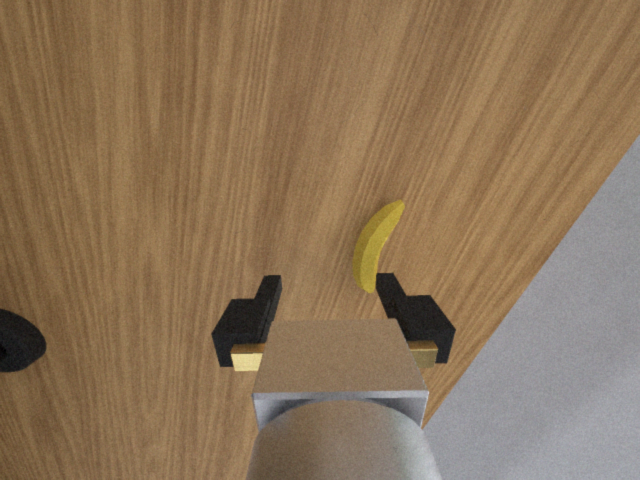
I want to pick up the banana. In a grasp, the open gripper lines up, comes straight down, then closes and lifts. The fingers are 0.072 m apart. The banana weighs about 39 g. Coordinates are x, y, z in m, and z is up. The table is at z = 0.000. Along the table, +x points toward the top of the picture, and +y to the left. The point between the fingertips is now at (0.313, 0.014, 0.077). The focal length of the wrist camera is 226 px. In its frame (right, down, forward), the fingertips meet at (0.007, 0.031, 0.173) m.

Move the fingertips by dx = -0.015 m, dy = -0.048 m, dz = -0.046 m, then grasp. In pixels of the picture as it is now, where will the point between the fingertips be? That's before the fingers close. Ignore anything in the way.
(375, 268)

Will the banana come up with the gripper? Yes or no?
No

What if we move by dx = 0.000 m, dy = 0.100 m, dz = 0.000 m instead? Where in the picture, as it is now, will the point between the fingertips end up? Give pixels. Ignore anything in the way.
(197, 280)

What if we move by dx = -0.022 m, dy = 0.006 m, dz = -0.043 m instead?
(320, 276)

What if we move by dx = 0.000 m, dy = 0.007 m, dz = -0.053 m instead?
(320, 251)

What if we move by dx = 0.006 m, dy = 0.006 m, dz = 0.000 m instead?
(320, 274)

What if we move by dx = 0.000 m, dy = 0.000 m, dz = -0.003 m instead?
(328, 278)

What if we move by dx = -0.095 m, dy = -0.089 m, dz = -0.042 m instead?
(407, 334)

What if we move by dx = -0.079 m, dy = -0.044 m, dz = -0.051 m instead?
(365, 317)

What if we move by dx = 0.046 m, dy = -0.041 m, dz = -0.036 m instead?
(376, 210)
